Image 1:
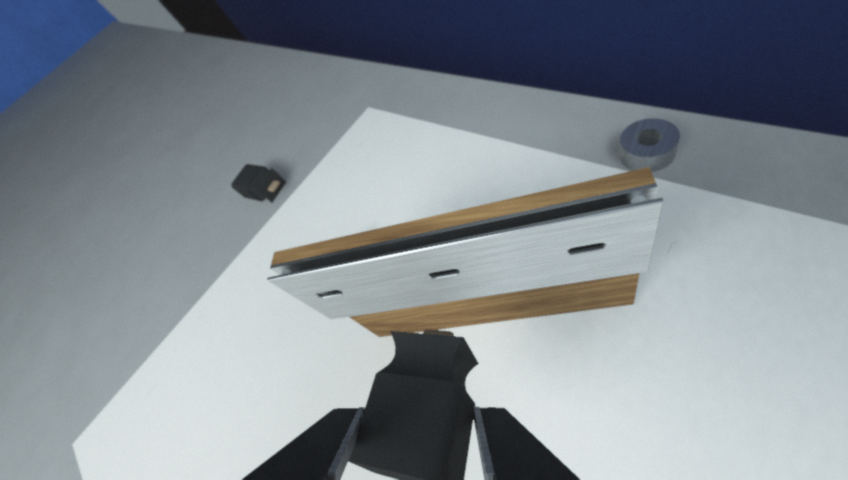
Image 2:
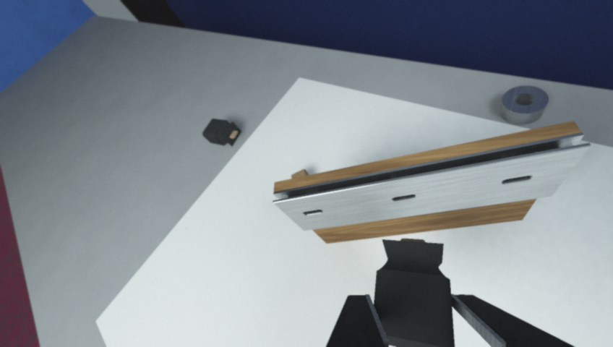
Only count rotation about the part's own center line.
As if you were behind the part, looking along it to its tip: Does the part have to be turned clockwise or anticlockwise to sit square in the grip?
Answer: clockwise
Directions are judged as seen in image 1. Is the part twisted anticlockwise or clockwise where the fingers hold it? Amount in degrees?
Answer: 17° anticlockwise
